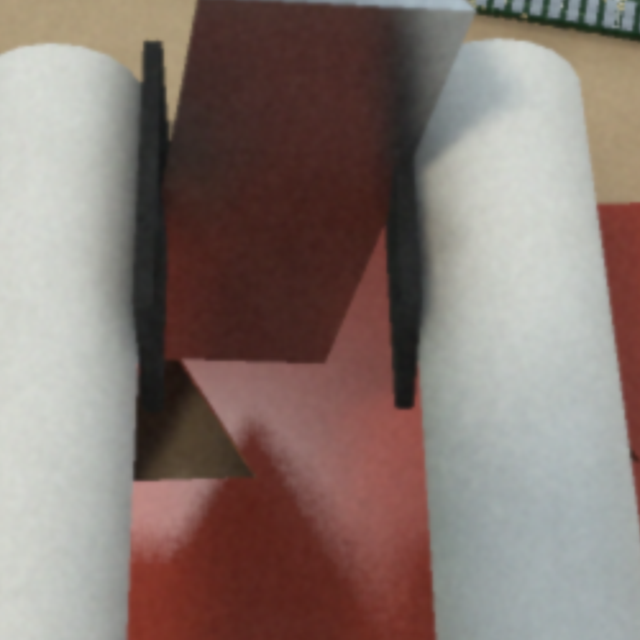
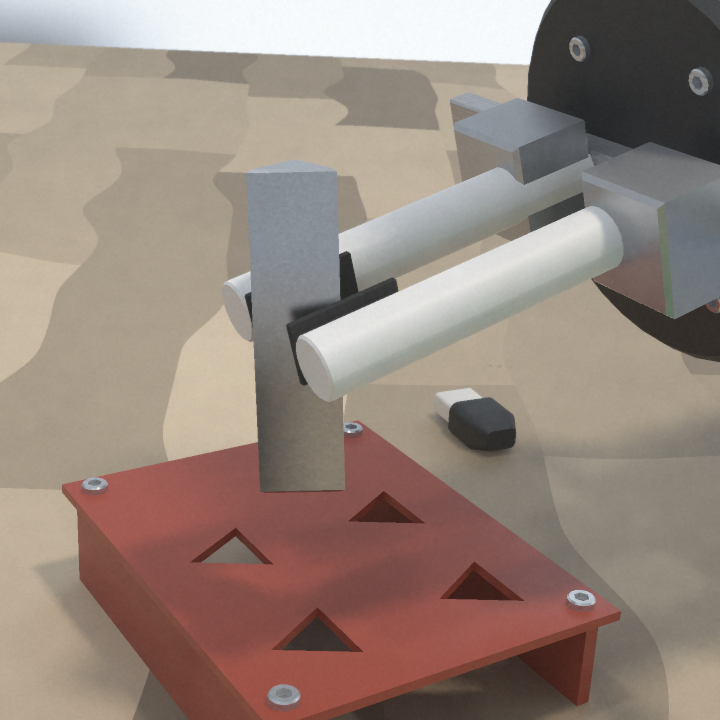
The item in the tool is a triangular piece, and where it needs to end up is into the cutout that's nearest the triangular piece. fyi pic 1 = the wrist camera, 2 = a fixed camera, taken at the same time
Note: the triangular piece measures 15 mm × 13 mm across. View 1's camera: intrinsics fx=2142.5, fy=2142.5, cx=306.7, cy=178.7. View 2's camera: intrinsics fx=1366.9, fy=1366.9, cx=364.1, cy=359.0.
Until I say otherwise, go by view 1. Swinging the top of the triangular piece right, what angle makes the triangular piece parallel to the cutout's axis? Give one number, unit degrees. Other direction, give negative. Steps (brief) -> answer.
Lower end at (227, 310)
30 mm back along its center line: (275, 145)
If it were straight, that would be at (215, 145)
The difference has a component of 59.3 px right
At about 15.37 px/mm, that's 59.3 / 15.37 = 3.9 mm
Its top leans asin(3.9 / 30) = 7° that way, so its lower end points left
Final answer: -7
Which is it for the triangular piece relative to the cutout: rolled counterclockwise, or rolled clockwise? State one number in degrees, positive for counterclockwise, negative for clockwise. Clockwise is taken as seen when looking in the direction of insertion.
-1
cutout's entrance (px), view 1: (162, 428)
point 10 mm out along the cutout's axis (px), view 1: (156, 392)
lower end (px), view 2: (303, 484)
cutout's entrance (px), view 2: (317, 635)
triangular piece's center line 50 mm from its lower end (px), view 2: (294, 207)
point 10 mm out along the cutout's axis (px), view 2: (319, 588)
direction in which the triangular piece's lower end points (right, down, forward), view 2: [0.02, 0.96, 0.27]
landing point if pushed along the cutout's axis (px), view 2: (298, 618)
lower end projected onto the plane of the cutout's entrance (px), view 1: (235, 423)
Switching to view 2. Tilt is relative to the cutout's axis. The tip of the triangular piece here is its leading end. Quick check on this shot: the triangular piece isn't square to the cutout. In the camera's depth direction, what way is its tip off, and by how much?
Toward the camera, 6°
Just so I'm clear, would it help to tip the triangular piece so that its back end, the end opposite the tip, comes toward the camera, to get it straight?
Yes
